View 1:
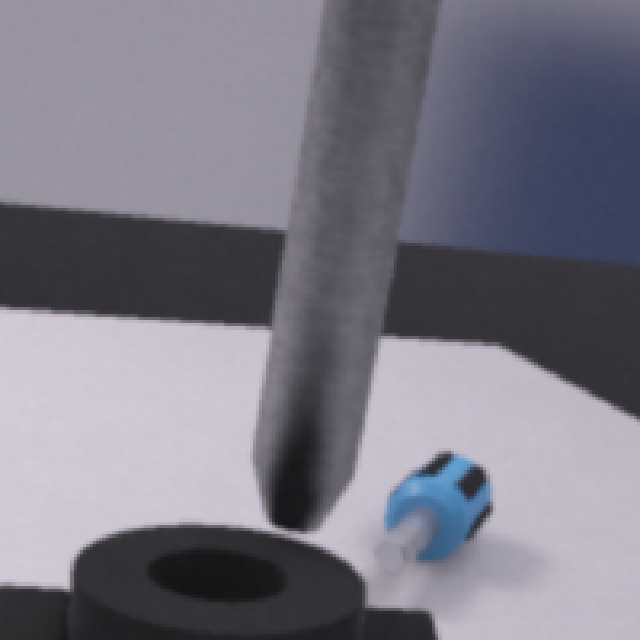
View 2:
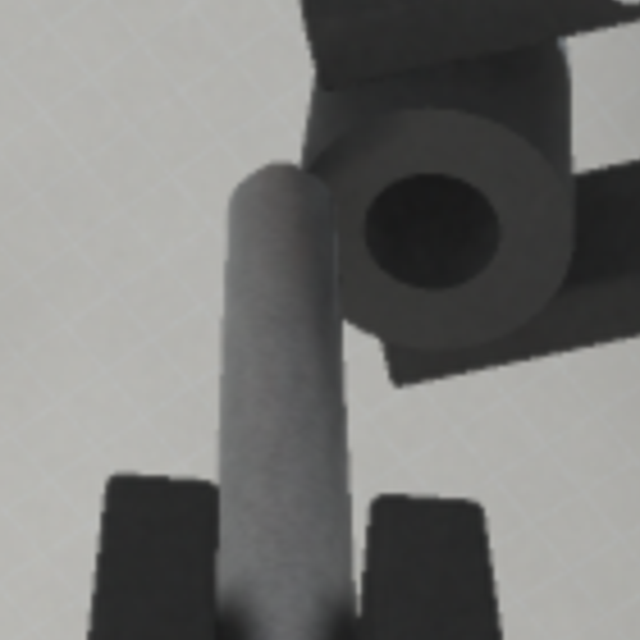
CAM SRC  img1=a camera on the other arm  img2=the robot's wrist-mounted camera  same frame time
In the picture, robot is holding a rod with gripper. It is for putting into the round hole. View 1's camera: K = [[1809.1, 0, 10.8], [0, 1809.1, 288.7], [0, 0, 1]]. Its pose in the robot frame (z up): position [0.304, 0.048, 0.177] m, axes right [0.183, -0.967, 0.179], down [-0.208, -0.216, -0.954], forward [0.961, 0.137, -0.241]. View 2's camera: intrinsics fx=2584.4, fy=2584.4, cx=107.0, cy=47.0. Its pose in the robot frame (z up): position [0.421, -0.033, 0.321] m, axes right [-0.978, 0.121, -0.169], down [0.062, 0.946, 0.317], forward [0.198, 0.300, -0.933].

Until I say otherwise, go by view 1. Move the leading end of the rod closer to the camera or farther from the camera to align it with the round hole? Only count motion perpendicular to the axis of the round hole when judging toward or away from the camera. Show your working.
View 1: leading end at [293, 520], round hole at [217, 574]
View 2: leading end at [281, 188], round hole at [431, 232]
Let g be the gap along the axis, d the offset away from view 1's camera, and s the offset to the right in view 1
s ≈ 5.7 mm
In view 1 it looks 5.0 mm out along the axis: 0.93 g + 0.36 d - 0.01 s = 5.0
In view 2 it looks -12.3 mm across the axis (right is positive): -0.98 d - 0.18 s = -12.3
Solving: g = 1.0 mm, d = 11.5 mm
So: closer
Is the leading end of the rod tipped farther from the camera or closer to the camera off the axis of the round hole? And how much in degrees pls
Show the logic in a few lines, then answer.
If it were straight, the rod would be seen about 71° from end-on
It's seen about 65° from end-on
Its tail end leans 71 - 65 = 6° closer to the camera, so its leading end points farther from the camera
So: farther, 6°
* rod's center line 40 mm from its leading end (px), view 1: [373, 51]
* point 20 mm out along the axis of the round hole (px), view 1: [233, 326]
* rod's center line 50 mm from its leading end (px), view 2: [283, 516]
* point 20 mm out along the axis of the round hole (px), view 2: [422, 370]
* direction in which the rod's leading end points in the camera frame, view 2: [0.06, -0.36, 0.93]
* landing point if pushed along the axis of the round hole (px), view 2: [282, 182]
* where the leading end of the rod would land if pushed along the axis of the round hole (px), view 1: [292, 530]
